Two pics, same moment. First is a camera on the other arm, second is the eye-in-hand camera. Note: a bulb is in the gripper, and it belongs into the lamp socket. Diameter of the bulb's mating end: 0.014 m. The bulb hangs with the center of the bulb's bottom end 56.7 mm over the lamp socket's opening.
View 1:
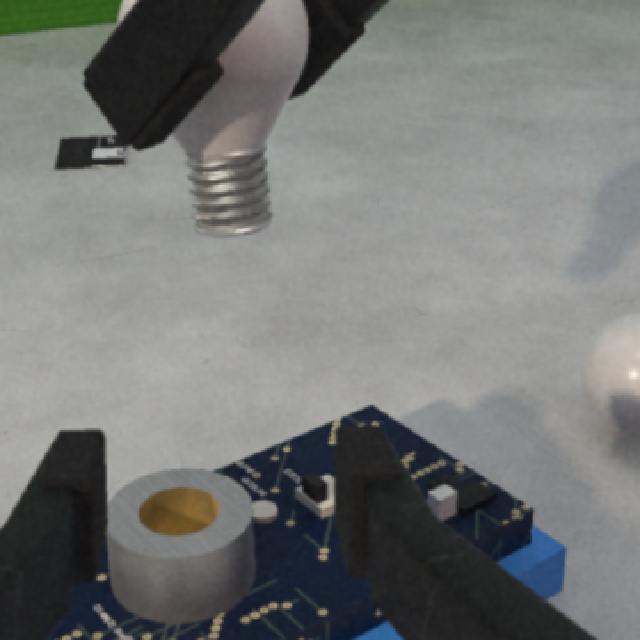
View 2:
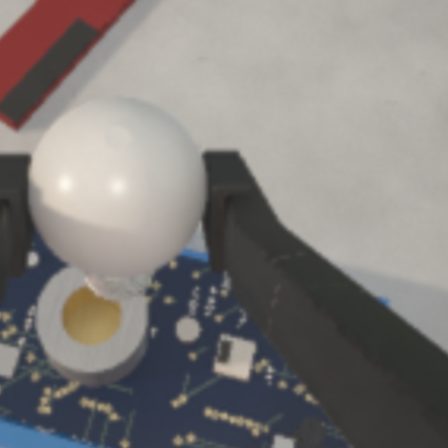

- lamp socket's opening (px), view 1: [178, 510]
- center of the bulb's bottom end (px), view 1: [233, 225]
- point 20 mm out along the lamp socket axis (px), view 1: [172, 420]
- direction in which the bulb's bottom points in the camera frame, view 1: [0.09, 0.94, 0.34]
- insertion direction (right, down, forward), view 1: [0.02, 0.90, 0.44]
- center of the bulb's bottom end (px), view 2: [118, 269]
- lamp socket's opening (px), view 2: [91, 314]
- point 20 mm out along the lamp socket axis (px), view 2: [85, 289]
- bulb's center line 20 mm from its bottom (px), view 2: [118, 220]
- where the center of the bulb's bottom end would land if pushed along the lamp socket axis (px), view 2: [130, 345]
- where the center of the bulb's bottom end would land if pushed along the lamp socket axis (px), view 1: [243, 501]
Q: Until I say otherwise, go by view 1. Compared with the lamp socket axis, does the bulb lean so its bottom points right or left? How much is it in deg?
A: 3.4° right
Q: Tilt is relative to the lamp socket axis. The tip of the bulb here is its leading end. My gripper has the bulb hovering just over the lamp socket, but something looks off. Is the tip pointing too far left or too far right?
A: Too far right.
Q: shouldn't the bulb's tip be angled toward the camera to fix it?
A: no
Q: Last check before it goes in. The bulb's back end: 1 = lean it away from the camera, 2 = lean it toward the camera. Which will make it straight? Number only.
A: 2
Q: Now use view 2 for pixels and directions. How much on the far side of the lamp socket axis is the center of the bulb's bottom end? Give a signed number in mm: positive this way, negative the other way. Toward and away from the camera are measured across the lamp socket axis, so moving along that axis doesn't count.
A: -10
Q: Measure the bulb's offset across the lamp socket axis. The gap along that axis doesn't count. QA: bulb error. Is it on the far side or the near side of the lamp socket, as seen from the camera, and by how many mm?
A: Near side, 10 mm
